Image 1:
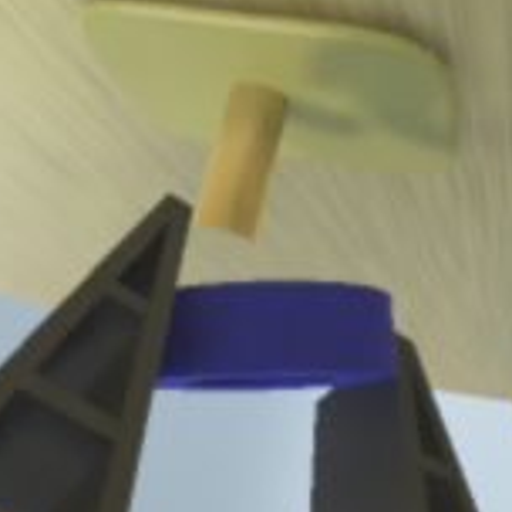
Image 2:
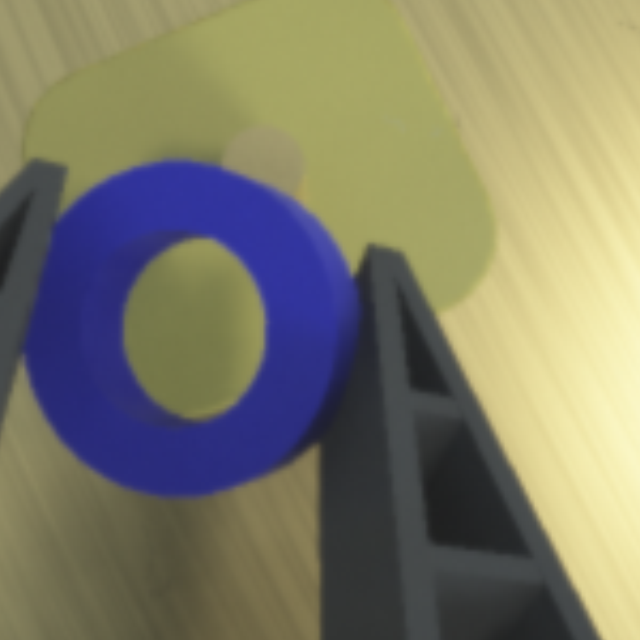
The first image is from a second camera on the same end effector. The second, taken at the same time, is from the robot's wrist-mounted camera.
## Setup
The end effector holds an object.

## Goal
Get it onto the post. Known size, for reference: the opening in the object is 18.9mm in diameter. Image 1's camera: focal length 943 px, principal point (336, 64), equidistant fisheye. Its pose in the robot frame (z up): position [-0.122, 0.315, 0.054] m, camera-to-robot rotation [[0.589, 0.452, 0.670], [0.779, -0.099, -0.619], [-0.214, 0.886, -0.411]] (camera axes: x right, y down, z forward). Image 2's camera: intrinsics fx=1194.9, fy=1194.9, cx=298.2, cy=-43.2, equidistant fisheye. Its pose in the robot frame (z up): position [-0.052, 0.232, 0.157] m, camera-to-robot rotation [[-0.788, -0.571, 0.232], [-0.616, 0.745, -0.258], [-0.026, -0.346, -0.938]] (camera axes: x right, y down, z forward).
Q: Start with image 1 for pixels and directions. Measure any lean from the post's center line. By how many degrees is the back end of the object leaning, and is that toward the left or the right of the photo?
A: 15.5°, toward the right.
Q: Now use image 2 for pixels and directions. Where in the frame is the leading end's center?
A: (207, 329)
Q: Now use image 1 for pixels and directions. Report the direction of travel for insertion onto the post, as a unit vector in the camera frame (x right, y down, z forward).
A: [0.21, -0.89, 0.41]
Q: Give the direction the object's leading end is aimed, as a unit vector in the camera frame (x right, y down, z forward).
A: [-0.05, -0.92, 0.39]
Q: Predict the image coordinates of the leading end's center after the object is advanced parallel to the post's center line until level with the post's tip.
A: (280, 220)
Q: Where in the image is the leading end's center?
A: (260, 302)
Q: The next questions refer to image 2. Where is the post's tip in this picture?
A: (263, 166)
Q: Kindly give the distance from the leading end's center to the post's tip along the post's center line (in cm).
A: 1.1 cm
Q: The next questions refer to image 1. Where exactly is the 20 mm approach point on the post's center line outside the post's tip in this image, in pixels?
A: (187, 372)
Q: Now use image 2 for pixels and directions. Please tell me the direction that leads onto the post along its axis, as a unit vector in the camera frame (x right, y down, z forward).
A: [0.03, 0.35, 0.94]
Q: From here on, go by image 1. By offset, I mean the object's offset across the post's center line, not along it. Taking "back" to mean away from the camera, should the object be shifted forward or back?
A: back
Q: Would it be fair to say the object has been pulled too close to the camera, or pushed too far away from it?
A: pulled
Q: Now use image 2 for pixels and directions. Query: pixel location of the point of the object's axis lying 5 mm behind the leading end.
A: (189, 329)
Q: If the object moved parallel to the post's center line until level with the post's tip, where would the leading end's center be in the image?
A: (217, 333)
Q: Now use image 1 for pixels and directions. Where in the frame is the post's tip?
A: (222, 237)
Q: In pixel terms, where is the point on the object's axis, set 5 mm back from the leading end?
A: (262, 343)
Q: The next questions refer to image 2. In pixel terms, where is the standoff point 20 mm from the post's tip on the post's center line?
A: (252, 129)
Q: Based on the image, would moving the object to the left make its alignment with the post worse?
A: Yes
